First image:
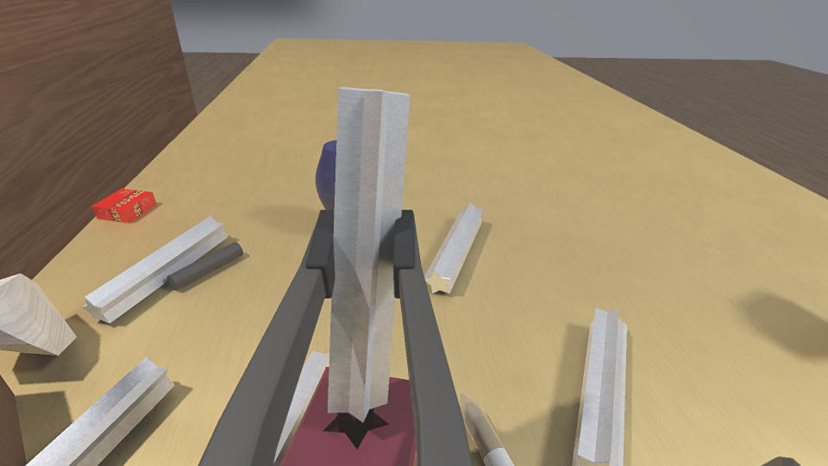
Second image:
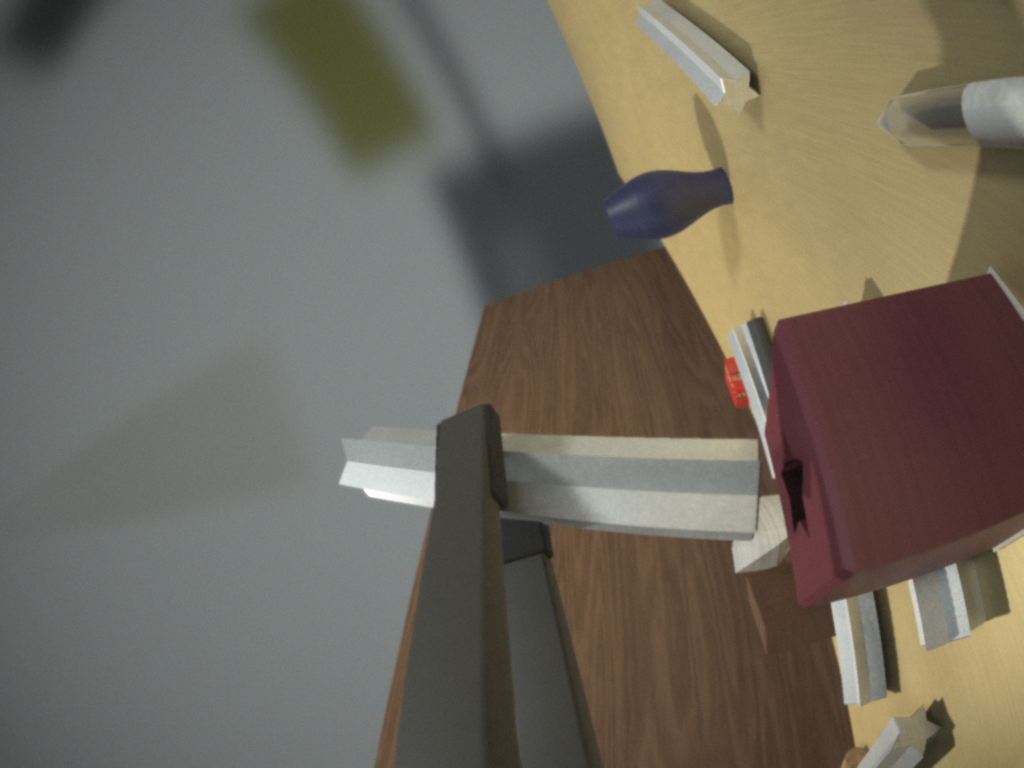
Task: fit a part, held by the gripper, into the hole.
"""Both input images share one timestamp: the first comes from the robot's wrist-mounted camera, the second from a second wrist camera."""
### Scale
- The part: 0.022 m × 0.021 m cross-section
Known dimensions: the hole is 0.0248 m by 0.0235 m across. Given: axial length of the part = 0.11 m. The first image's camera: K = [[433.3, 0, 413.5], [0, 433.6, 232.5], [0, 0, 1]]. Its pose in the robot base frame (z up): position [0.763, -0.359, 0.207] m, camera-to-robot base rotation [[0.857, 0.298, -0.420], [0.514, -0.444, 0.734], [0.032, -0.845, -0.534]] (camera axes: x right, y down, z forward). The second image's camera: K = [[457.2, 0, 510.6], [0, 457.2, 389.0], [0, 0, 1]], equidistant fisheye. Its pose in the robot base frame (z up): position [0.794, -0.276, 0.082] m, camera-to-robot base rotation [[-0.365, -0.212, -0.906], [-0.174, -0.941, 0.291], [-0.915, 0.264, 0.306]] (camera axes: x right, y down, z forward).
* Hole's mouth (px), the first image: (356, 418)
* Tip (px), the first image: (355, 403)
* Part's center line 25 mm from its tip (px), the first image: (359, 342)
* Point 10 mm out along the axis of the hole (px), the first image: (355, 400)
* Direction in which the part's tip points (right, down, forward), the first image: [-0.08, 0.96, 0.25]
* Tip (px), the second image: (758, 492)
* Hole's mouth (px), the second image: (793, 486)
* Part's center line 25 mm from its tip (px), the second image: (643, 488)
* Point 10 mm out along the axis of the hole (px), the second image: (748, 496)
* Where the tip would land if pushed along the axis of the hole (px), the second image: (793, 484)
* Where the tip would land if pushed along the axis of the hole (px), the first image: (356, 417)

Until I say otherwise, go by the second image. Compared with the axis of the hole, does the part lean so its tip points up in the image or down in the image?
Down

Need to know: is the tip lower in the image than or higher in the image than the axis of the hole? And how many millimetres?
0 mm

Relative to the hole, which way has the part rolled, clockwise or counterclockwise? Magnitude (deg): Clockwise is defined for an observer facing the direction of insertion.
10.2° counterclockwise

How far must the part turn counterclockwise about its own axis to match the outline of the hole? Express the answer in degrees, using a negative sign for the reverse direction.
-10.2

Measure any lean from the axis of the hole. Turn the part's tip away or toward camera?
away

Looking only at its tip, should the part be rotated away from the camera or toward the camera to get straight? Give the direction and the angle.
Away from the camera, 4.6°
